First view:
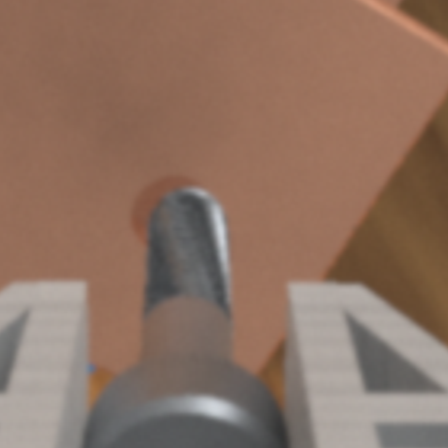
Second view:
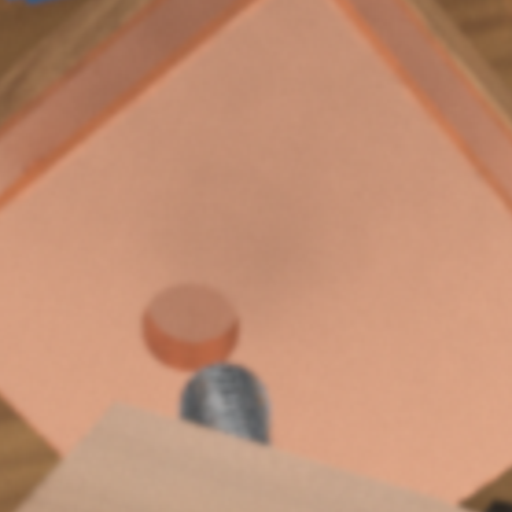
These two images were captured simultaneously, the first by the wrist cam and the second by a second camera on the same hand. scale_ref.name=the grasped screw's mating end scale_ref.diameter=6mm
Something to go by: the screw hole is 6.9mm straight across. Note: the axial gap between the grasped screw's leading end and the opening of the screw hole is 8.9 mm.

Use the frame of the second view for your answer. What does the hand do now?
Swing the grasped screw's tail end 6.0° farther from the camera, pivoting on its tip. Move the grasped screw 2.8 mm left and 0.8 mm closer to the camera. Then slide it straight in.
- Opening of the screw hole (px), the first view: (173, 215)
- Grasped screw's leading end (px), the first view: (188, 223)
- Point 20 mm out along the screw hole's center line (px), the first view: (201, 321)
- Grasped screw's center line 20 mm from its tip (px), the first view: (187, 340)
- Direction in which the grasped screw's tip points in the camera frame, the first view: [-0.03, -0.32, 0.95]
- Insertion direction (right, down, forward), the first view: [-0.14, -0.32, 0.94]
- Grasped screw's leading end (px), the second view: (224, 402)
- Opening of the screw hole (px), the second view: (190, 328)
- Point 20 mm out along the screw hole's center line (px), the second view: (172, 471)
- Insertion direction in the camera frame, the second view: [0.00, -0.42, 0.91]
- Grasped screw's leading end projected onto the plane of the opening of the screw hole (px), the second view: (229, 343)
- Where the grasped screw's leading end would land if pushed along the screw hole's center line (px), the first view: (176, 182)
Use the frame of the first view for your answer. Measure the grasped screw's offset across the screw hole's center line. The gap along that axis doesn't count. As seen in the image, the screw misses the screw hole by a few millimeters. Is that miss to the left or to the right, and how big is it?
To the right, 0.9 mm
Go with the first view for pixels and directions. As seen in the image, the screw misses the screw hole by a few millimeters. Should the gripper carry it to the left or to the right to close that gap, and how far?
To the left, 0.9 mm
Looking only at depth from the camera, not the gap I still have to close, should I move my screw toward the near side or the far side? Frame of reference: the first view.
Toward the far side.
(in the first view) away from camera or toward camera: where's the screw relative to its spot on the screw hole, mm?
toward camera, 2.7 mm
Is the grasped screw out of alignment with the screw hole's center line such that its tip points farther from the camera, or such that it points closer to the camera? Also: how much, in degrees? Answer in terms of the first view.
1.6° farther
